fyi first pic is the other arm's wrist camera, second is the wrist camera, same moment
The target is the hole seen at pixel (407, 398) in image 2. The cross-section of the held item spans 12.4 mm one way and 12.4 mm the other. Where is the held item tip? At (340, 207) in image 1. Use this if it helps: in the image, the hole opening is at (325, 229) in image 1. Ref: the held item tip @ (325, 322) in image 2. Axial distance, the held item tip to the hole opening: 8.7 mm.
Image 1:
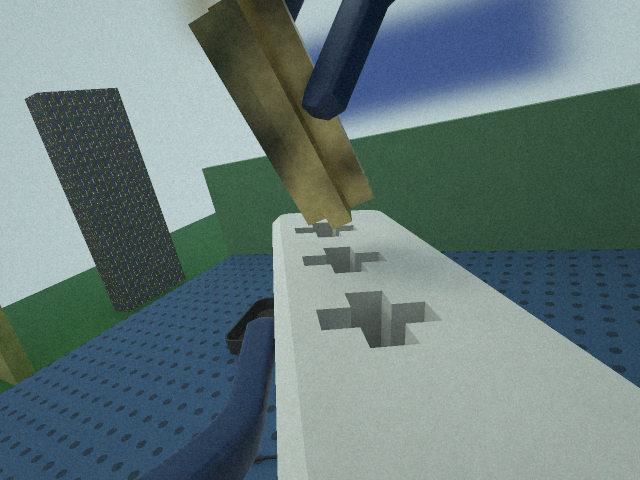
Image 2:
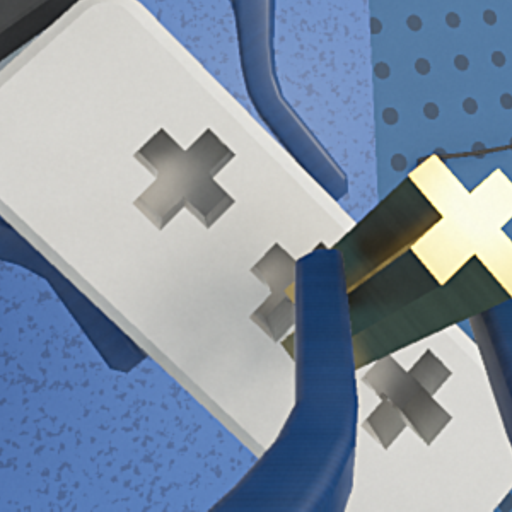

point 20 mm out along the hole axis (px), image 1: (324, 139)
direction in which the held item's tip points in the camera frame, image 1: [0.45, 0.75, 0.49]
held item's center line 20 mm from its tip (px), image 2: (394, 275)
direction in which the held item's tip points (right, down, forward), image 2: [-0.32, 0.51, 0.80]
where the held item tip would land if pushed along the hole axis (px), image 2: (311, 303)
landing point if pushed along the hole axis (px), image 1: (340, 254)
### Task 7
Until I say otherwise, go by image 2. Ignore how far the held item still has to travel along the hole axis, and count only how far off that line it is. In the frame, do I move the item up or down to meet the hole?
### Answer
down
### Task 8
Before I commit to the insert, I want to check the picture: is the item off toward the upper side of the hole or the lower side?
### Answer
It's off toward the upper side in the picture.
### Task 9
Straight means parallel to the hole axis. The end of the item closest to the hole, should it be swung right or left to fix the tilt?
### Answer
It should be swung right.
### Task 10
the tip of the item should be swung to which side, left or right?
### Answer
right
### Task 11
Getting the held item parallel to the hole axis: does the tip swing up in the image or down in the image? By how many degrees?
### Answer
29° up
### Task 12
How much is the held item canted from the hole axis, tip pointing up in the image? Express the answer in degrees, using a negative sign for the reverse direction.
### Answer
-29
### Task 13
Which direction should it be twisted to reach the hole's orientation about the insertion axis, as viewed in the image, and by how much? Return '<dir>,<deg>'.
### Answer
counterclockwise,11
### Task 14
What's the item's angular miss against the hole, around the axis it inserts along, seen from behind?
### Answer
11 degrees clockwise
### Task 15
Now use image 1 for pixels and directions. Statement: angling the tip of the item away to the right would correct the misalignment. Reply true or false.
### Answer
false
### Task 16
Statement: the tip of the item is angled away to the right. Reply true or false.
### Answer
true
